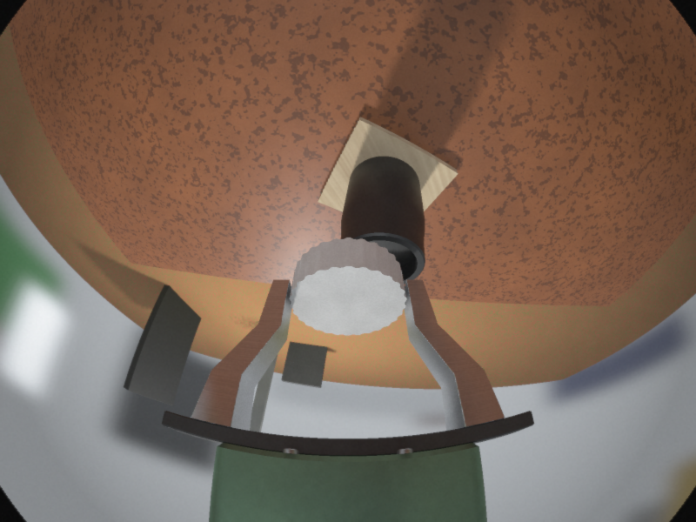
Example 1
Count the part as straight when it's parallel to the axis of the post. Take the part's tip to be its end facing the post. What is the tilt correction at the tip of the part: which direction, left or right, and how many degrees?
Right, 7°
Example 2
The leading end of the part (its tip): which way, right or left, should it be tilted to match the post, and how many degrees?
Right, 7°
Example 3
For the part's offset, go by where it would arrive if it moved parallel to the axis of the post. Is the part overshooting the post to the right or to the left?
left
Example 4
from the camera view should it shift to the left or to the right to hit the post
to the right
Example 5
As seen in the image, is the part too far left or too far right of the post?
Too far left
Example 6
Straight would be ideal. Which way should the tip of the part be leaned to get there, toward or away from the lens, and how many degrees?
Toward the lens, 8°
